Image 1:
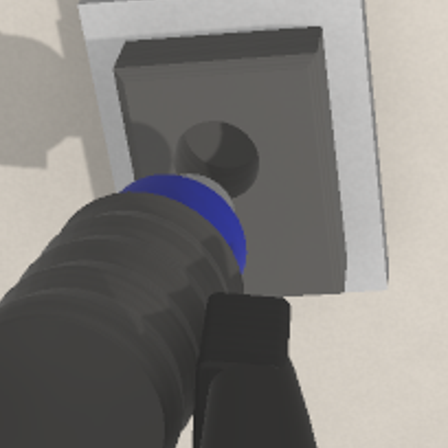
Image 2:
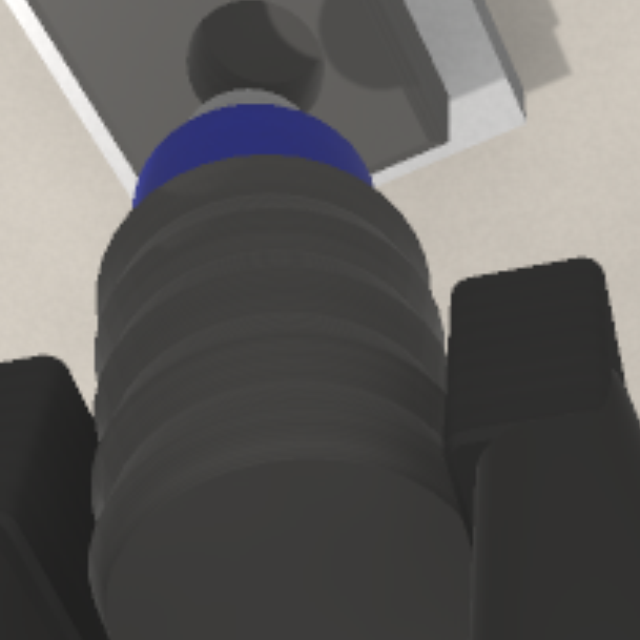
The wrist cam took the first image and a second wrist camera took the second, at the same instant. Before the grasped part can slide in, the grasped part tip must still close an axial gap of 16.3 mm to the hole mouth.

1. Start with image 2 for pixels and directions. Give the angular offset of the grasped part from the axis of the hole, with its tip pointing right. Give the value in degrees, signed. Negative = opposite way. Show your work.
Tip at x=248, y=150
50 mm back along its center line: x=293, y=555
If it were straight, that would be at x=171, y=533
The difference has a component of 124.7 px right
At about 16.92 px/mm, that's 124.7 / 16.92 = 7.4 mm
Its rear end leans asin(7.4 / 50) = 9° that way, so its tip points left
Final answer: -9
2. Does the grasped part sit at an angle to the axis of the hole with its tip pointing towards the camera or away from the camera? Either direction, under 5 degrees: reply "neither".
neither
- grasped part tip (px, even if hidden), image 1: x=195, y=212
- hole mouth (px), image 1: x=216, y=161
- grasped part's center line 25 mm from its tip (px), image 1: x=142, y=291
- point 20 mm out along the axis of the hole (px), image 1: x=198, y=227
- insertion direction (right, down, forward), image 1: [0.06, -0.58, 0.81]
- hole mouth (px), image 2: x=255, y=67
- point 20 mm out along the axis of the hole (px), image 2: x=233, y=170
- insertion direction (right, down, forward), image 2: [0.00, -0.66, 0.75]
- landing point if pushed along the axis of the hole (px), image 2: x=265, y=68
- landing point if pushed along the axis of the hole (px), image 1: x=210, y=159
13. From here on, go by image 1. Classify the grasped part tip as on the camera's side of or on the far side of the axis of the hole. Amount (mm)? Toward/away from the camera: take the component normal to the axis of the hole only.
0.1 mm to the camera's side
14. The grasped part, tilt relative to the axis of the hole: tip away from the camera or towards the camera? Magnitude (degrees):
3 degrees away
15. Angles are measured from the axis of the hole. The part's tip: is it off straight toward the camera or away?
Away, by 3°.
